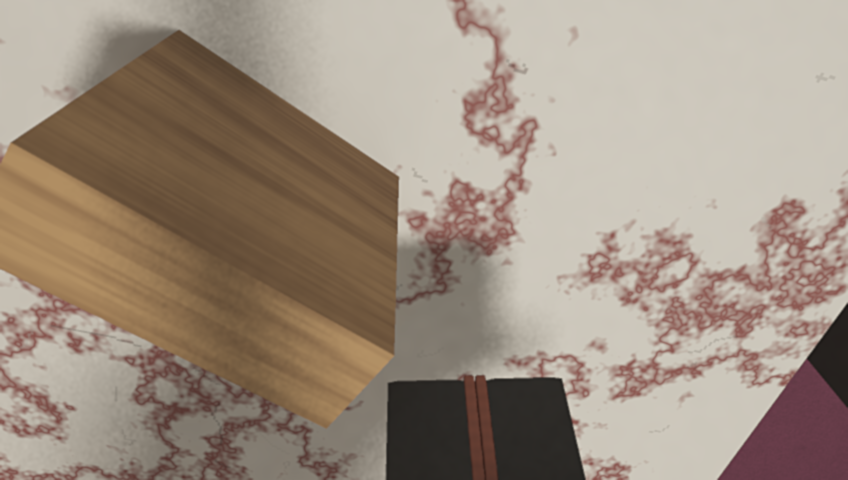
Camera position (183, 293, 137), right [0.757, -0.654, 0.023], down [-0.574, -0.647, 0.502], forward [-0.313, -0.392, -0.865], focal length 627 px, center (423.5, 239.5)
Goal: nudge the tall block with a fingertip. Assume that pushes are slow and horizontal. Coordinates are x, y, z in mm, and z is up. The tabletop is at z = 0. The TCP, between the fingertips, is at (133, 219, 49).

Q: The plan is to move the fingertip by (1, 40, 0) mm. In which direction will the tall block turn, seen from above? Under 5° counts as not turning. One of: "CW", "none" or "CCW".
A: CCW

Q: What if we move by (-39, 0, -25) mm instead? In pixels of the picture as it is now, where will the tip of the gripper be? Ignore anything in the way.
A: (339, 412)

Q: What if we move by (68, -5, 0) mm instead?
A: (817, 221)

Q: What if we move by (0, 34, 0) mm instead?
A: (348, 302)

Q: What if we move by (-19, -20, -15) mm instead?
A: (456, 447)
